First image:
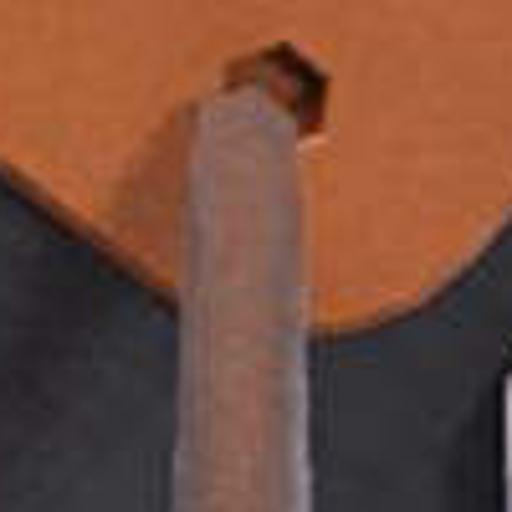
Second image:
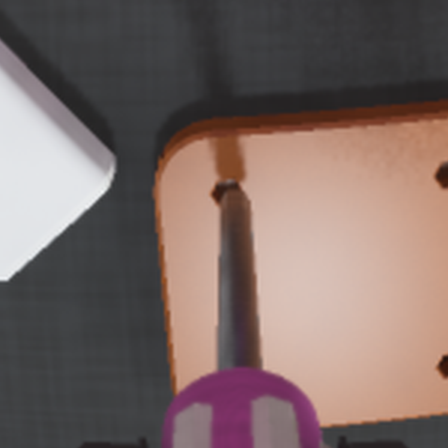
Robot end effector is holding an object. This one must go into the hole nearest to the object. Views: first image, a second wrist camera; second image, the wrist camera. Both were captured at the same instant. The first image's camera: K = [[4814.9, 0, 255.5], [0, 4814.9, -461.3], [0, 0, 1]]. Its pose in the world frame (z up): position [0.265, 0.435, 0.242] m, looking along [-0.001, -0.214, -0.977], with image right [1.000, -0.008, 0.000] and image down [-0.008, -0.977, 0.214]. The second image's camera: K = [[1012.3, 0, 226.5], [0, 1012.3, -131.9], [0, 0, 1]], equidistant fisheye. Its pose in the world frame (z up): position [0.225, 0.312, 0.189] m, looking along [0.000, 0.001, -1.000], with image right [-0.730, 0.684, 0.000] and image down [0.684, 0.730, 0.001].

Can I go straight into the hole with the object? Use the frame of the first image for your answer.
No. Roll the object 4° anticlockwise, as seen from its tail end. Shift the object 2 mm to the right. Then guide it straight in.
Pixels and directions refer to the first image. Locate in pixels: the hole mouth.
[274, 101]
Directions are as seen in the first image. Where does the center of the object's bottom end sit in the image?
[243, 134]
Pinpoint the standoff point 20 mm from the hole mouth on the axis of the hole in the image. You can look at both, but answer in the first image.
[276, 242]
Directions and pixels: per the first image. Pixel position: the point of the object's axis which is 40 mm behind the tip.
[241, 459]
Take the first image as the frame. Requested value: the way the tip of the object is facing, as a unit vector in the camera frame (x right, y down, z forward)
[0.00, -0.21, 0.98]
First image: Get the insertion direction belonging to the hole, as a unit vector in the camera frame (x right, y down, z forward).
[0.00, -0.21, 0.98]
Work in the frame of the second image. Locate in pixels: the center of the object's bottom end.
[235, 201]
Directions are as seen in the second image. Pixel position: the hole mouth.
[227, 193]
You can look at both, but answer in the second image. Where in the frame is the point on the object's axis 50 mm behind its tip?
[238, 321]
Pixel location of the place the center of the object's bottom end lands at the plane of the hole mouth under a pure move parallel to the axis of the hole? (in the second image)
[235, 190]
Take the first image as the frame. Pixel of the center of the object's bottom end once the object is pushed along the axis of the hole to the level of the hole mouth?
[243, 92]
